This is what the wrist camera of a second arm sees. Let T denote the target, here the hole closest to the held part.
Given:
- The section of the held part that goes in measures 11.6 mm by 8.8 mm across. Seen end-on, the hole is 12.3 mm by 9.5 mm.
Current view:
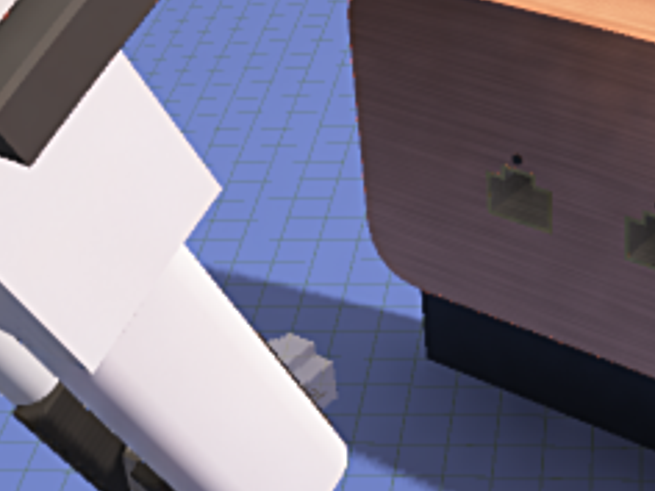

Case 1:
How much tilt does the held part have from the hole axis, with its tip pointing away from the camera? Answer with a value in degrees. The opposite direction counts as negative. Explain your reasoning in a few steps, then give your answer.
If it were straight, the held part would be seen about 56° from end-on
It's seen about 56° from end-on
Its back end leans 56 - 56 = 0°
=> 0
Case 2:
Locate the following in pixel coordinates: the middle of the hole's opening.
[519, 202]
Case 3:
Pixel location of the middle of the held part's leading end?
[306, 366]
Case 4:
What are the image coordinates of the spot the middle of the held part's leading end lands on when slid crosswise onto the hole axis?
[303, 369]
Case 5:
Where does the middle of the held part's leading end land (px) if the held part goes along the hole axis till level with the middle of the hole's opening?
[522, 199]
